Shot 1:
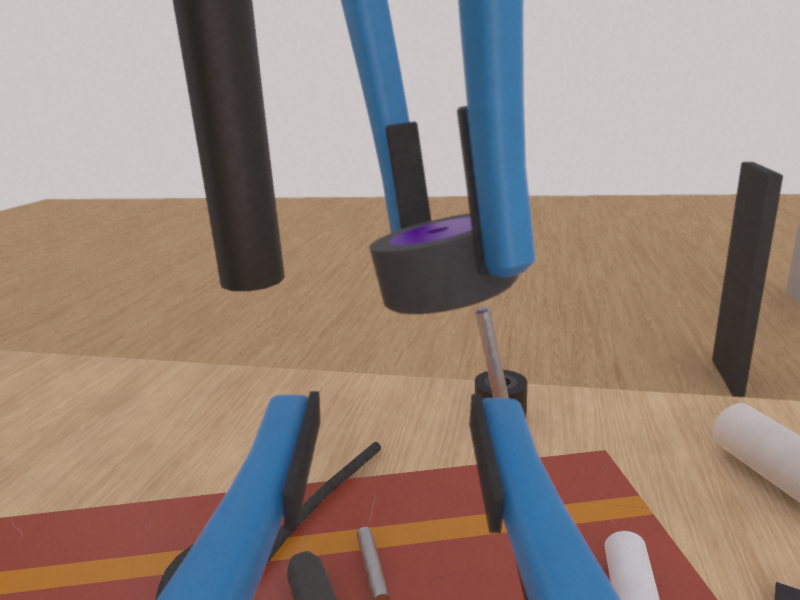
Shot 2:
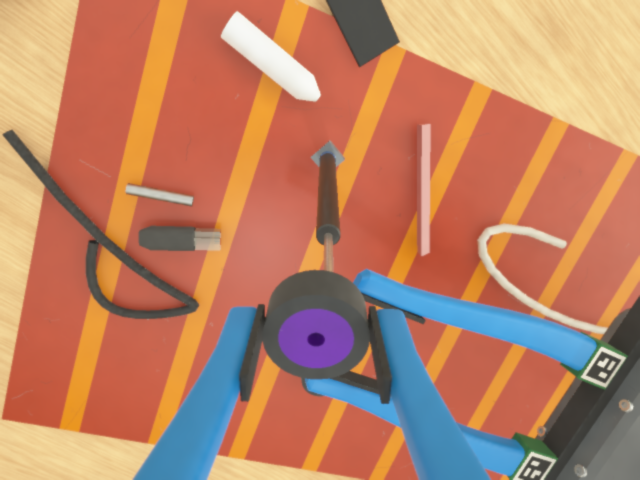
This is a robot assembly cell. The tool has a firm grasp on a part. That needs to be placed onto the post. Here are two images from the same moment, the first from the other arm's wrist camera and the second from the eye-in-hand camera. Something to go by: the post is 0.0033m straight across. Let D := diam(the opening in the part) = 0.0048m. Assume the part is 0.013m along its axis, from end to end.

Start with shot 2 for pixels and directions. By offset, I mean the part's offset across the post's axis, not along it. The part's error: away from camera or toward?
Away from the camera.
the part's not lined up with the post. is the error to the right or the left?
to the left
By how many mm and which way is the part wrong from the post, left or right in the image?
3.4 mm left
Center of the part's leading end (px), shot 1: (450, 290)
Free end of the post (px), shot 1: (482, 308)
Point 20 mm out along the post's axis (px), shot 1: (462, 216)
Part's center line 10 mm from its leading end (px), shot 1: (440, 244)
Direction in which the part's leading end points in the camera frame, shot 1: [0.23, 0.93, 0.27]
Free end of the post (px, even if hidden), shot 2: (328, 288)
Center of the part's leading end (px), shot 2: (317, 310)
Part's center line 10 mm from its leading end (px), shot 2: (316, 332)
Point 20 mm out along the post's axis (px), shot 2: (329, 331)
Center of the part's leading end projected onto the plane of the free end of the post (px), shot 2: (317, 300)
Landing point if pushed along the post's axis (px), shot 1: (456, 313)
